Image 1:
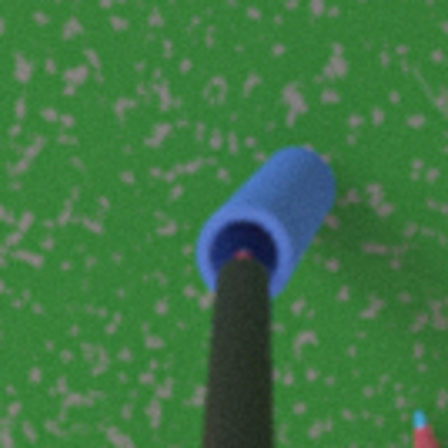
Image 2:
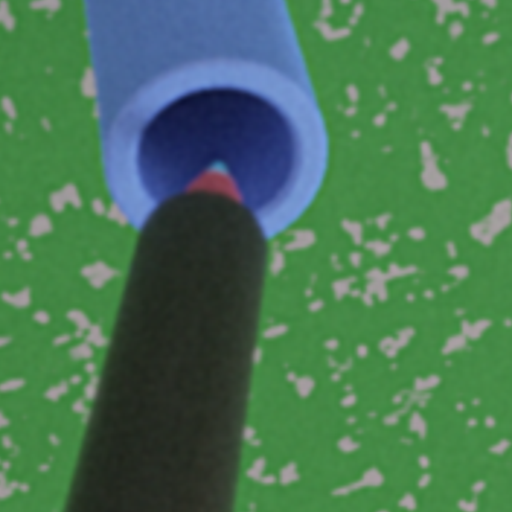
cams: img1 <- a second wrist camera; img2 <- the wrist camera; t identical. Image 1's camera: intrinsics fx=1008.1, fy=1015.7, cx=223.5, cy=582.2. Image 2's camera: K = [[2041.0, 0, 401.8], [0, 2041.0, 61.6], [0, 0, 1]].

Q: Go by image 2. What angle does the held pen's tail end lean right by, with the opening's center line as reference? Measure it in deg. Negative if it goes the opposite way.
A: -10
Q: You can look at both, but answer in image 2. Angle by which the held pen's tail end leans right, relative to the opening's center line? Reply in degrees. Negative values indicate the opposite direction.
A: -10
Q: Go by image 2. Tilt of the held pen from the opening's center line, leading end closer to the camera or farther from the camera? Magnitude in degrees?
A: Farther, 8 degrees
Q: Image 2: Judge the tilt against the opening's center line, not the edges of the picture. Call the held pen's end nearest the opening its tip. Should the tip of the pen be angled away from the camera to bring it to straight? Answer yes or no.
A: no
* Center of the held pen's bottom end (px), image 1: (243, 253)
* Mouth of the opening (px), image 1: (244, 257)
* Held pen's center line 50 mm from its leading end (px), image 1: (239, 381)
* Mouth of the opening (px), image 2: (216, 160)
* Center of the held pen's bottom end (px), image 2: (218, 168)
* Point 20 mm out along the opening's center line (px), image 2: (246, 297)
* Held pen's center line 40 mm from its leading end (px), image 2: (165, 433)
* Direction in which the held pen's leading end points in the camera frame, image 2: [0.00, -0.37, 0.93]
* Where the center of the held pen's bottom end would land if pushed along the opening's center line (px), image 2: (218, 166)
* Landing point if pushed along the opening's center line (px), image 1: (243, 253)
